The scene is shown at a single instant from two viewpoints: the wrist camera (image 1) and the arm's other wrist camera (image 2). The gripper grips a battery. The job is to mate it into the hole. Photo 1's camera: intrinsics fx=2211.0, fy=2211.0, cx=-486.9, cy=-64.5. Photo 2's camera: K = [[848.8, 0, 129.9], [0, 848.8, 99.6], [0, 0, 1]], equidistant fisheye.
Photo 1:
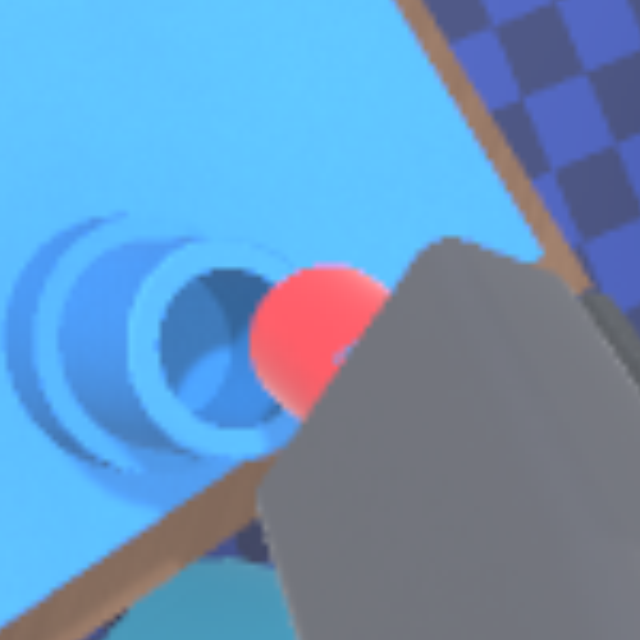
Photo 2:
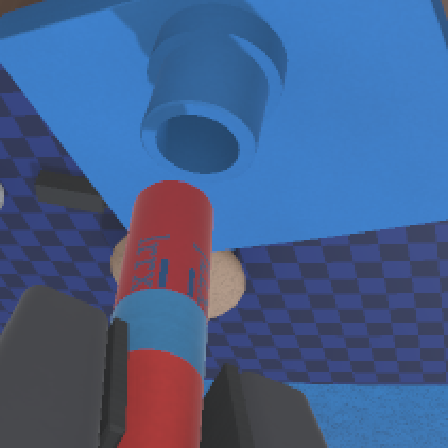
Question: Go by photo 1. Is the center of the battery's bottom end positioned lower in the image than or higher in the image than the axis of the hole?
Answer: Higher
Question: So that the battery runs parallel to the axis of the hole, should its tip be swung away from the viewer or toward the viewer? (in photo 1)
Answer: Toward
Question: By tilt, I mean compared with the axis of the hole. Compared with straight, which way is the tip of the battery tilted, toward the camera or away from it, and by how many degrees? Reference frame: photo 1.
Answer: Away from the camera, 6°
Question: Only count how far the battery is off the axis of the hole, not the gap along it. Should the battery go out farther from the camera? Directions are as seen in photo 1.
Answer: No
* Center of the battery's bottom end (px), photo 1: [322, 336]
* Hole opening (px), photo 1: [232, 348]
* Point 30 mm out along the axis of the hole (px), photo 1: [475, 364]
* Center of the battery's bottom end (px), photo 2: [173, 212]
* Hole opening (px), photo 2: [197, 145]
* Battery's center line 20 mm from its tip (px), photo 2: [160, 315]
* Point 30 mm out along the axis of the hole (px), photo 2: [144, 332]
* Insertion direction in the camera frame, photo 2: [0.25, -0.69, 0.68]
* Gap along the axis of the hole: 11.3 mm
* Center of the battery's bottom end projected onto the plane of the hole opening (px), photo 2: [190, 149]
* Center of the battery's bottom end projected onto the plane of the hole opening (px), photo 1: [241, 332]
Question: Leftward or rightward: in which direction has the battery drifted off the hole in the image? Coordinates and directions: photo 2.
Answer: Leftward
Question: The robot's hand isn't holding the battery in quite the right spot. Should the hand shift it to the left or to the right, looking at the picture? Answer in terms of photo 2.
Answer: It should shift it to the right.
